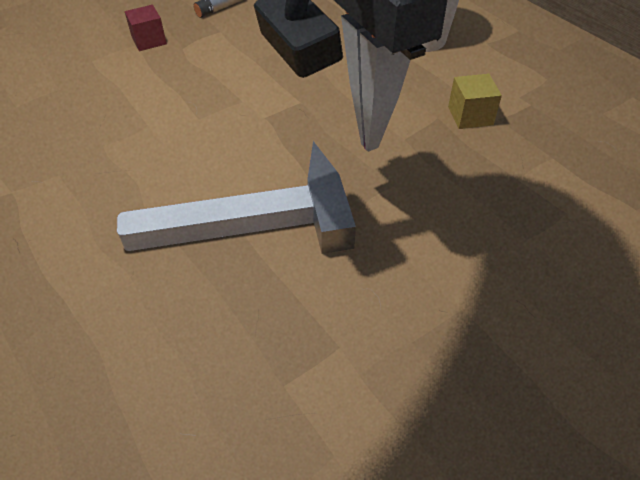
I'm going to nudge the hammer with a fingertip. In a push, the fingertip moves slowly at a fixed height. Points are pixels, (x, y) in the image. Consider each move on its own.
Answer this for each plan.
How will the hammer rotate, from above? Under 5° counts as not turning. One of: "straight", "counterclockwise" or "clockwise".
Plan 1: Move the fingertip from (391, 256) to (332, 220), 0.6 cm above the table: clockwise
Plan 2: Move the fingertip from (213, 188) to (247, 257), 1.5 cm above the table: counterclockwise
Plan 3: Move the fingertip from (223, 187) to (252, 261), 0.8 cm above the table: counterclockwise
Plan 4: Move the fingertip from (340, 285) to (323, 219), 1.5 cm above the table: straight
